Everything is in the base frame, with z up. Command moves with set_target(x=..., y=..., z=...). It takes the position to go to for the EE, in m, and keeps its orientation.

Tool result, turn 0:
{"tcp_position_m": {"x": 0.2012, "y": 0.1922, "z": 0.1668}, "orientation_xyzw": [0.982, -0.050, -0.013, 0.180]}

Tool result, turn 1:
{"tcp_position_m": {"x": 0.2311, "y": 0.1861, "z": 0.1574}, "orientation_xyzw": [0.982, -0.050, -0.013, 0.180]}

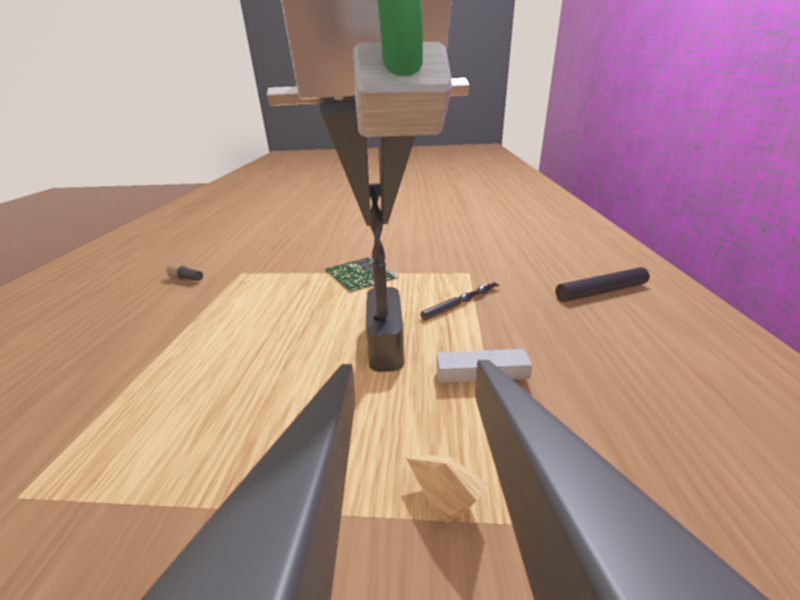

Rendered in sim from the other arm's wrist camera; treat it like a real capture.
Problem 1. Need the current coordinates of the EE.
{"x": 0.2311, "y": 0.1861, "z": 0.1574}

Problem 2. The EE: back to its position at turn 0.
set_target(x=0.2012, y=0.1922, z=0.1668)

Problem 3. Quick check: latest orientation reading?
[0.982, -0.050, -0.013, 0.180]
